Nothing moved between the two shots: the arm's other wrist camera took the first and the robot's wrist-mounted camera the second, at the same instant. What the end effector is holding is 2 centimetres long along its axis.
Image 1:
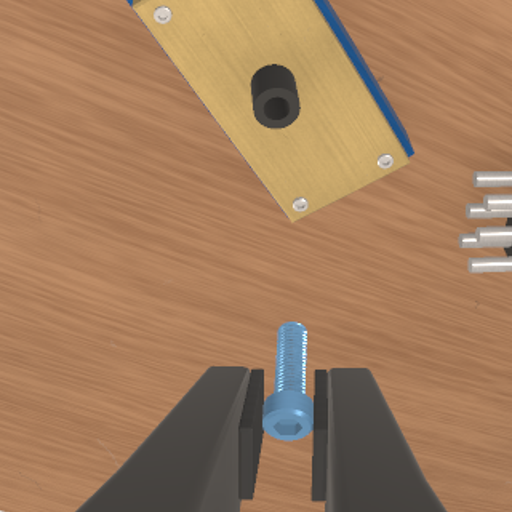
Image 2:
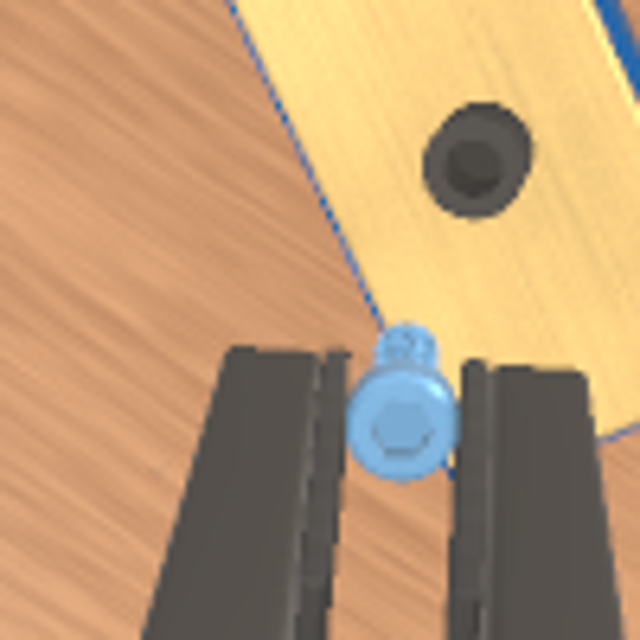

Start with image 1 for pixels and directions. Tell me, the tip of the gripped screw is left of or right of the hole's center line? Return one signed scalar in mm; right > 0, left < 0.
-3
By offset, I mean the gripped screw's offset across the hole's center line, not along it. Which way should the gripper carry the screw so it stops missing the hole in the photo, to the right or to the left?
It should carry it to the right.
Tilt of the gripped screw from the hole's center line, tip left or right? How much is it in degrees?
right, 6.6°
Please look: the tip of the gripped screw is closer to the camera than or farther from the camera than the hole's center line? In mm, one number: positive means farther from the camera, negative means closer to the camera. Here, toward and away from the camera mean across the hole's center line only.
-2
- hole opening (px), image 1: [276, 108]
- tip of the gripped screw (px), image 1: [292, 331]
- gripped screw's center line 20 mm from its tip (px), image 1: [287, 425]
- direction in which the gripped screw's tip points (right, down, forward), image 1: [0.09, -0.53, 0.84]
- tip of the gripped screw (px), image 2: [406, 352]
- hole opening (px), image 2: [473, 168]
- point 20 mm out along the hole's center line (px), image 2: [453, 200]
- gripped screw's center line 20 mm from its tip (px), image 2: [401, 428]
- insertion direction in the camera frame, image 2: [0.21, -0.27, 0.94]
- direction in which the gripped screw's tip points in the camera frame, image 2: [0.10, -0.29, 0.95]
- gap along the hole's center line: 76 mm
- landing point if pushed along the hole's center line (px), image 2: [498, 185]
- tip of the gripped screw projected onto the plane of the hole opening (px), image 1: [264, 103]
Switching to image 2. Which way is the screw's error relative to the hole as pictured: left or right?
Right
